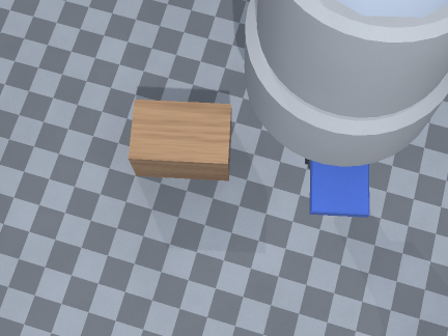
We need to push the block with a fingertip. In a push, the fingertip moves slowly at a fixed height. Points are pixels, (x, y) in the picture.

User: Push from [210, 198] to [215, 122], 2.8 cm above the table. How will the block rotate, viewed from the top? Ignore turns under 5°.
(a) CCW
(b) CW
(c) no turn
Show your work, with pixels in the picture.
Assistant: In the picture, it goes mostly up.
The center of mass is at [182, 140]. Projected to the push's height, it's at [181, 135].
The push's line passes right of the center of mass.
Pushing up, right of the center of mass, turns it counterclockwise.
Answer: a
